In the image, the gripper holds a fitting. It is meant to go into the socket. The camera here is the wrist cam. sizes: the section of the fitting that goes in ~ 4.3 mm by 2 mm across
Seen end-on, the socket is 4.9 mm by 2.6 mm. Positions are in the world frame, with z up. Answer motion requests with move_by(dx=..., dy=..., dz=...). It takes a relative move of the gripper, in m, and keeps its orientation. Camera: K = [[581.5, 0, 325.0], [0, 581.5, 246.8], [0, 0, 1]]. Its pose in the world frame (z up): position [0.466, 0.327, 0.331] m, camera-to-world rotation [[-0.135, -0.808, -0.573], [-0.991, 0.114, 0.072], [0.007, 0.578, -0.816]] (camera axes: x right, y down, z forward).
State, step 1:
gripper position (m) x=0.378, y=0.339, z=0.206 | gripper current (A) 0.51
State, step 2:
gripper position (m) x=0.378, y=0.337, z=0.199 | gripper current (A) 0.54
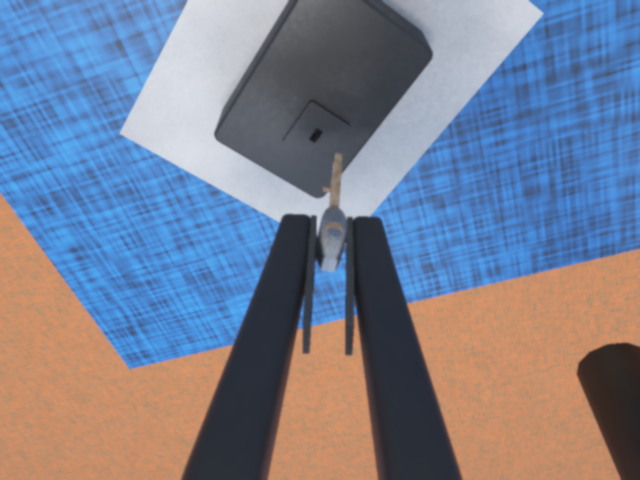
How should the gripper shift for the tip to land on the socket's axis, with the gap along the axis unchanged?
move_by(dx=0.000, dy=0.007, dz=0.000)
